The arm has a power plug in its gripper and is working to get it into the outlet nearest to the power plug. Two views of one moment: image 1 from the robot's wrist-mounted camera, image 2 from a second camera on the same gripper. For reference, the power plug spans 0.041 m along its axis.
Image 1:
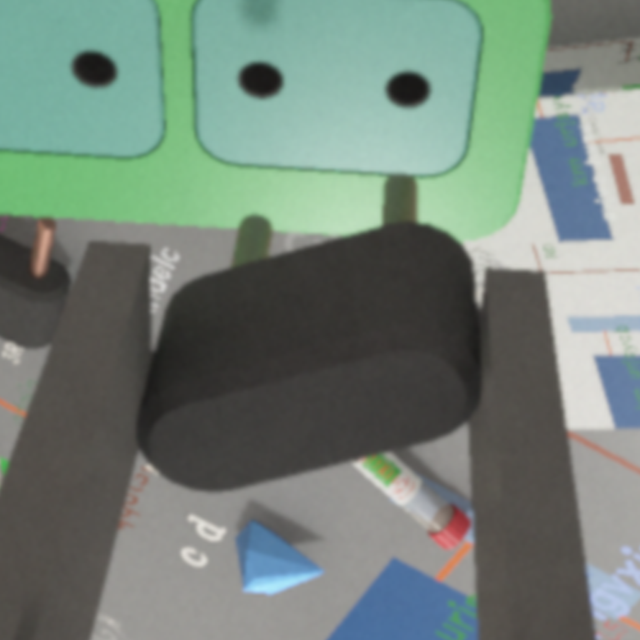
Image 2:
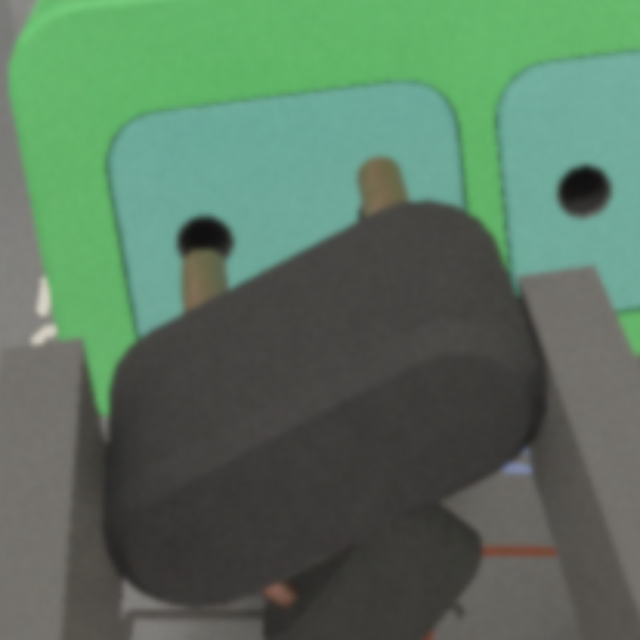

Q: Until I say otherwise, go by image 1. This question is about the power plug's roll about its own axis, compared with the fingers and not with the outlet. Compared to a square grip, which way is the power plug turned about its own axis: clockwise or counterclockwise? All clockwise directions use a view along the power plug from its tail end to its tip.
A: Counterclockwise

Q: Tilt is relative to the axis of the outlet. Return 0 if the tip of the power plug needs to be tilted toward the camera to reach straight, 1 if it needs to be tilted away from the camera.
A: 0

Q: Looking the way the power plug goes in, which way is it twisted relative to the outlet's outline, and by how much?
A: Counterclockwise, 23°

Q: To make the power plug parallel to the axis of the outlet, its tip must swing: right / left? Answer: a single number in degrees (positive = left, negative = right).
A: 1

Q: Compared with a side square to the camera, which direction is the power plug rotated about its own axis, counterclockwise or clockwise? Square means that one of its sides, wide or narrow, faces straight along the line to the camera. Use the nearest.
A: Counterclockwise

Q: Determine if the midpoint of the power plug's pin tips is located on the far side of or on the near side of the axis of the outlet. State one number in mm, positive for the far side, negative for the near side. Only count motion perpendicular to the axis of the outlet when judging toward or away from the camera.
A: 6.6

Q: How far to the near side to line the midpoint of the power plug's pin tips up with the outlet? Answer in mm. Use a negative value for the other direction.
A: 6.6

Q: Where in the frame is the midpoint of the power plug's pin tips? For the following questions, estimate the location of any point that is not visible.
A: (327, 206)

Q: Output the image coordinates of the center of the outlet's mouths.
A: (334, 85)

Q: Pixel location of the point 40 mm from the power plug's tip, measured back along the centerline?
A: (306, 417)

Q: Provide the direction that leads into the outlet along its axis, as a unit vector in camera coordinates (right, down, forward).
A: [0.02, -0.66, 0.75]

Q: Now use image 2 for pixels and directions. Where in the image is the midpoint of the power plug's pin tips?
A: (290, 221)

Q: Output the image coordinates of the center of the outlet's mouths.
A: (295, 230)

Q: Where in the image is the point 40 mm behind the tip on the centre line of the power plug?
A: (326, 475)

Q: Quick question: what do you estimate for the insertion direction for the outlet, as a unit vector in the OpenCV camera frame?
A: [-0.12, -0.34, 0.93]

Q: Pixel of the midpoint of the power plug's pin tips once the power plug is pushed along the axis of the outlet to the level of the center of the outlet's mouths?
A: (285, 170)

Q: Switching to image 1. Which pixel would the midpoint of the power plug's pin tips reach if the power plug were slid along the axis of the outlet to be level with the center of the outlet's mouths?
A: (334, 126)

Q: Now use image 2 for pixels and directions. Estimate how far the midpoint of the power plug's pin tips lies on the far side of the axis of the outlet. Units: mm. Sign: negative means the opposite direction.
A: -6.7

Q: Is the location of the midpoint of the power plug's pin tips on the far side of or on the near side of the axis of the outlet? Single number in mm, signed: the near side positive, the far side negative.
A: 6.7
